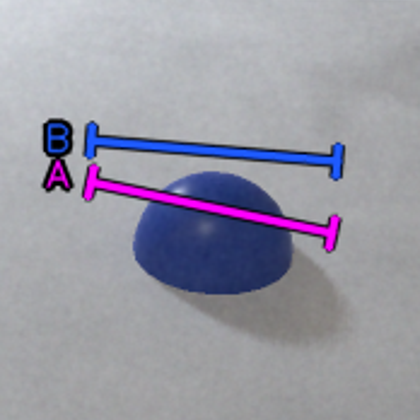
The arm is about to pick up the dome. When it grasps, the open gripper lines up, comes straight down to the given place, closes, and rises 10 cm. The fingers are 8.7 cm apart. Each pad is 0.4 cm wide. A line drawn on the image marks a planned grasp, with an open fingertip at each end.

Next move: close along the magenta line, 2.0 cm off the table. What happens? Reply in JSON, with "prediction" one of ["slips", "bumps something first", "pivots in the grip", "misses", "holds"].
{"prediction": "slips"}
